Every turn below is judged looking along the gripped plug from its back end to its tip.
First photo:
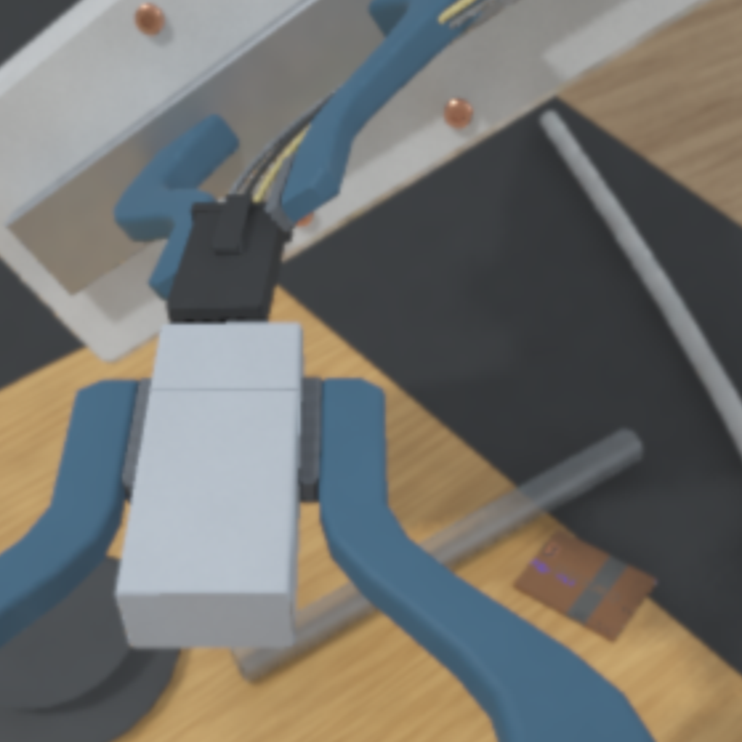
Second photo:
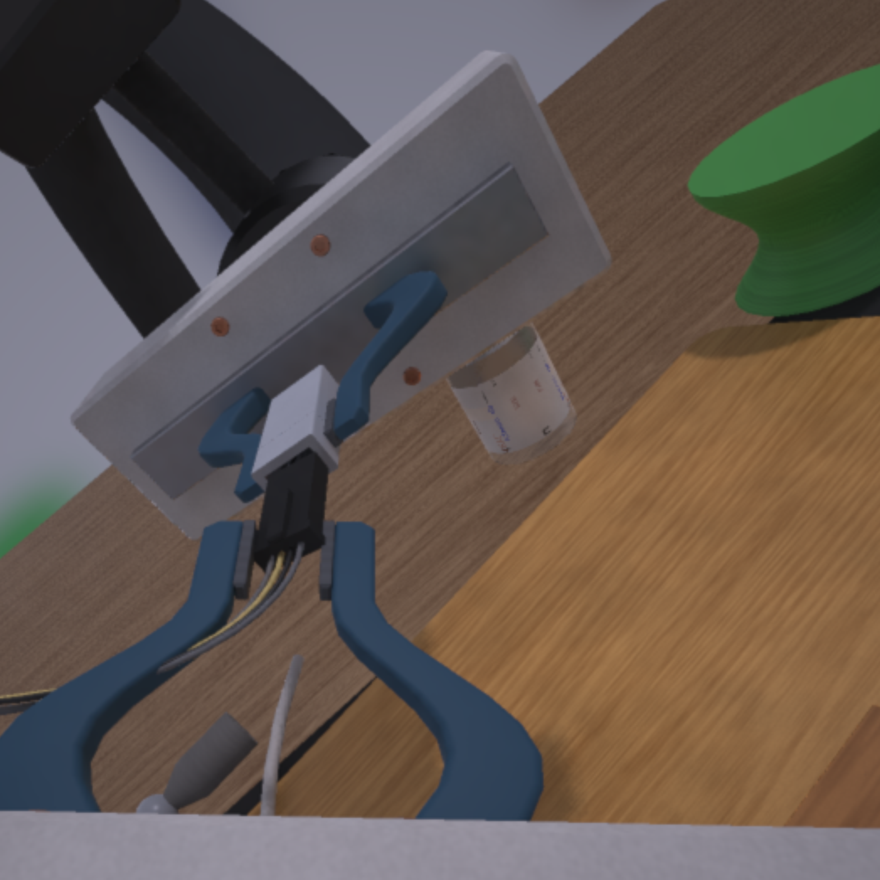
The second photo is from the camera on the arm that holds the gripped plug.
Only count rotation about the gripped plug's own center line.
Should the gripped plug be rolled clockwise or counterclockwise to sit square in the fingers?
Clockwise
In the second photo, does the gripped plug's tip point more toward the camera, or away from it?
Away
